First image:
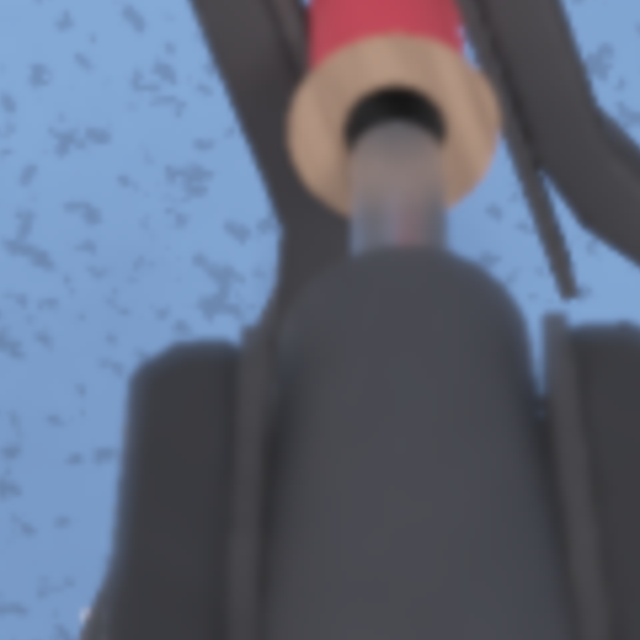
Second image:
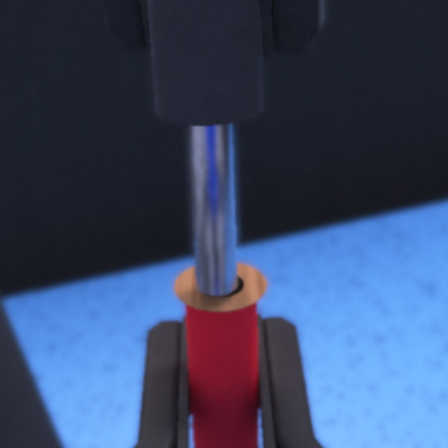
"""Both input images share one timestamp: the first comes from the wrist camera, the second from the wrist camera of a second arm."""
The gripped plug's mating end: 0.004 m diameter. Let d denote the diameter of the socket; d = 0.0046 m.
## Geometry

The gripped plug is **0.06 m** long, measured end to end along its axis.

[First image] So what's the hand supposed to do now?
Swing the gripped plug's back end 3 degrees farther from the camera, pivoting on its tip. Shift the gripped plug 1.3 mm closer to the camera. Then slide it straight in.
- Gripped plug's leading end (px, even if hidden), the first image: (396, 160)
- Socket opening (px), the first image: (394, 130)
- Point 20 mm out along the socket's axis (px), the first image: (416, 377)
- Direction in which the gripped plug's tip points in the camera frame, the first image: [-0.01, -0.30, 0.95]
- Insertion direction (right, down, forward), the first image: [-0.03, -0.35, 0.94]
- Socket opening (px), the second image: (220, 285)
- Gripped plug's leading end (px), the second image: (217, 290)
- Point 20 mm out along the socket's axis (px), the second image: (213, 88)
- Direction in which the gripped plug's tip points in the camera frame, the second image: [0.04, 0.93, 0.36]
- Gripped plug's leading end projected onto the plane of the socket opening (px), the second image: (217, 292)
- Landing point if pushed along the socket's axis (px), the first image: (396, 157)
